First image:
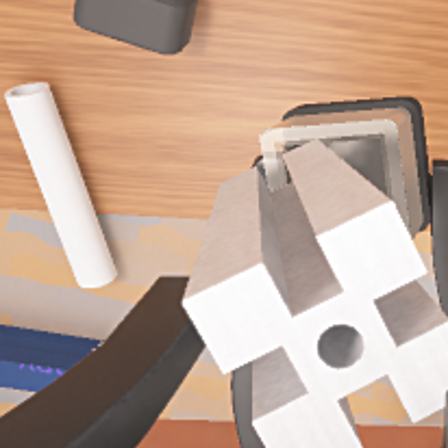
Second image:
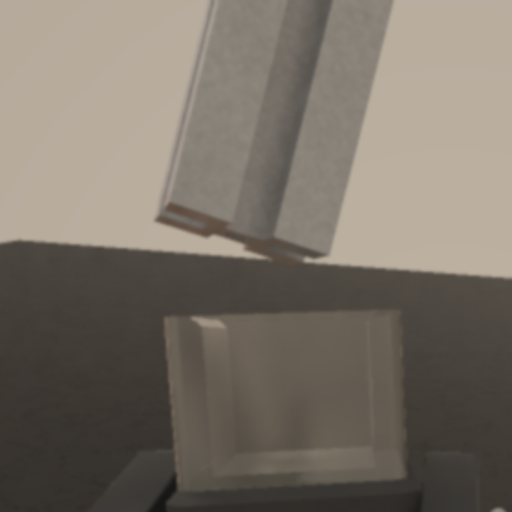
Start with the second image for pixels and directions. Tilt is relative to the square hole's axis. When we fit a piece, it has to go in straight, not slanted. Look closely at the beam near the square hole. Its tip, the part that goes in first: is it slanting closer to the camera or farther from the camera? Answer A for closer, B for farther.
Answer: A

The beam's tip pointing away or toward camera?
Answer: toward

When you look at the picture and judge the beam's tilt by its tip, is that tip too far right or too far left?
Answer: The tip is too far left.

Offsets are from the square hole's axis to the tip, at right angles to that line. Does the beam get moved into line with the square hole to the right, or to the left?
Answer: right

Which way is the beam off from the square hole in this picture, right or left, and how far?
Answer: Left, 6 mm
